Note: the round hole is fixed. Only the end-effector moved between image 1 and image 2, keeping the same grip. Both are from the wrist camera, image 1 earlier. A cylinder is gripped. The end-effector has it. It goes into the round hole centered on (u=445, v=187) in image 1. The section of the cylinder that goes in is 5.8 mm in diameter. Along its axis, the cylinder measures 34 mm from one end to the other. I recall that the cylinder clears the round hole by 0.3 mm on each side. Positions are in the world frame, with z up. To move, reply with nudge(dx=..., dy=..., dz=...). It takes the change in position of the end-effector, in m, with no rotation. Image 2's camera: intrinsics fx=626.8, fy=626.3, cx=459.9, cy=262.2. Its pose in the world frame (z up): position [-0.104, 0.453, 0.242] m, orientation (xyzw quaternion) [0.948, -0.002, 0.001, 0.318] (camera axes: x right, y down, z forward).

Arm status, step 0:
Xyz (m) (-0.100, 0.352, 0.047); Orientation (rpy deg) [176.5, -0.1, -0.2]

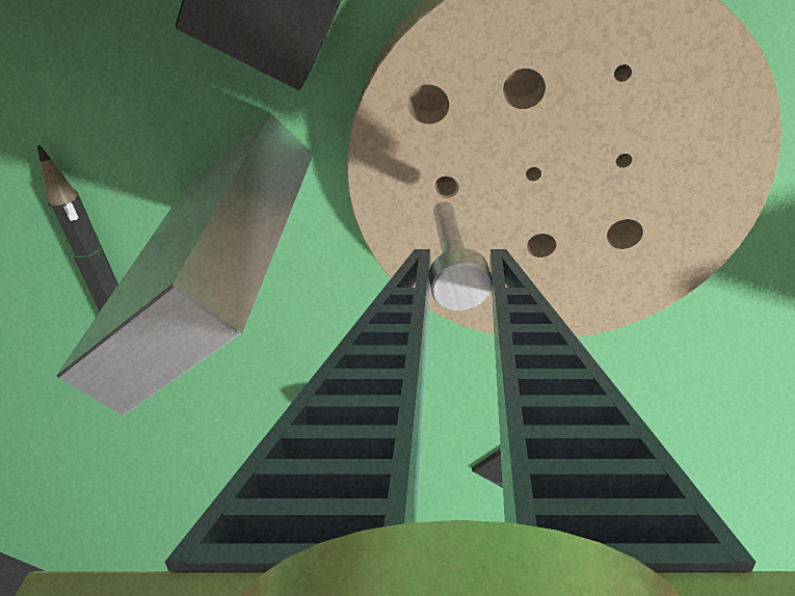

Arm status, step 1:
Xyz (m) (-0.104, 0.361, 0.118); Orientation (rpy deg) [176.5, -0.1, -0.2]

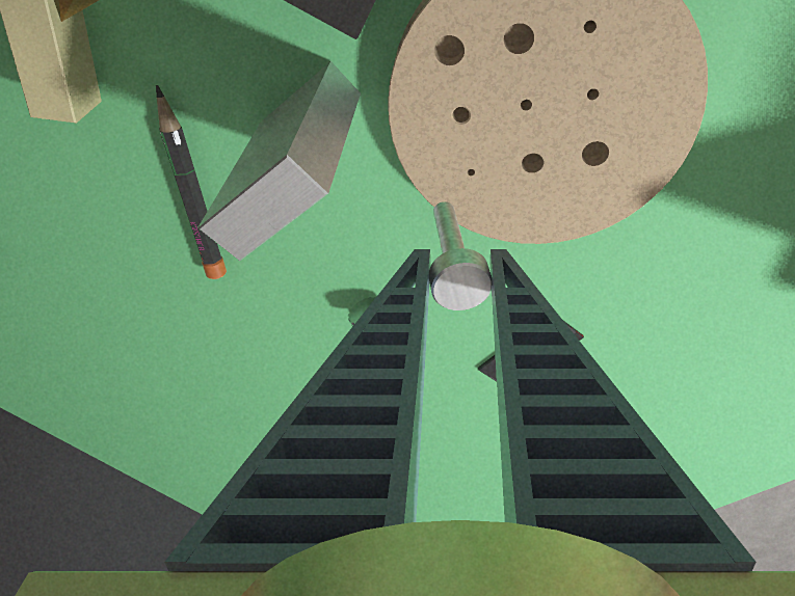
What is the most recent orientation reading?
[176.5, -0.1, -0.2]

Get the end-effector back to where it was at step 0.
nudge(dx=0.004, dy=-0.009, dz=-0.071)
